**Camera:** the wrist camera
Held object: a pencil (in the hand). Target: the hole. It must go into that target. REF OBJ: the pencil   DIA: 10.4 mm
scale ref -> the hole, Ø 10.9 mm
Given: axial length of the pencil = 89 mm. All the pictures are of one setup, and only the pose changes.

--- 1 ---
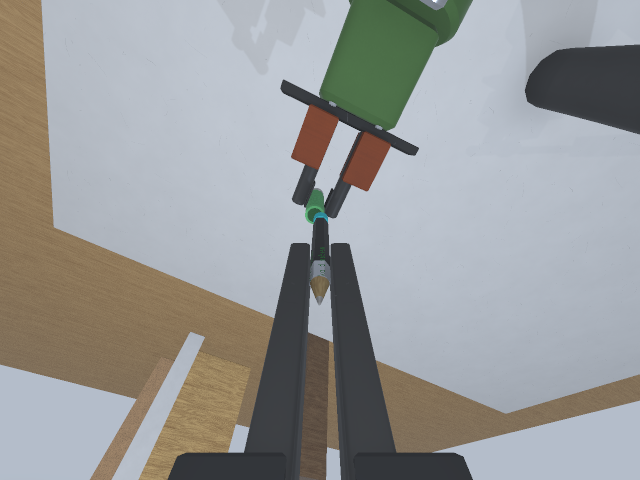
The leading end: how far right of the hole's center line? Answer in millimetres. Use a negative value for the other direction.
+4.4
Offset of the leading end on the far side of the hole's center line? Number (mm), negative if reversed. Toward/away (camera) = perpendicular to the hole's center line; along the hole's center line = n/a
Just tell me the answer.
+2.2
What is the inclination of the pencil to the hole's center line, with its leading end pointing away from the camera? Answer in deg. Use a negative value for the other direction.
-1.6

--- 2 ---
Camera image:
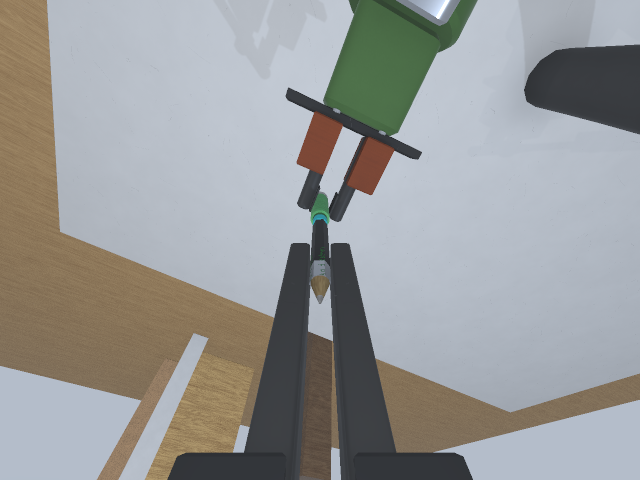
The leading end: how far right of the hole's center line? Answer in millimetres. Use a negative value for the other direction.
0.0
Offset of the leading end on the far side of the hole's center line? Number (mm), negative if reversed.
0.0
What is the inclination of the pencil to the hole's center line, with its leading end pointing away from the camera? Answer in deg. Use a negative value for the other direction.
0.0
